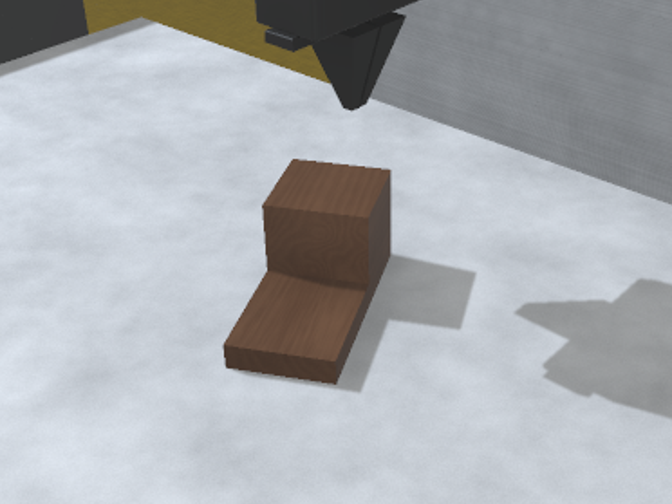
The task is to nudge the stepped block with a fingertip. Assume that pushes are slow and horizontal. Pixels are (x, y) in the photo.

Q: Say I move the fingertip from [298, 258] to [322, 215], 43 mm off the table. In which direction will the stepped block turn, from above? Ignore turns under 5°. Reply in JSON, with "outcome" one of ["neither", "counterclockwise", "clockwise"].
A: {"outcome": "neither"}
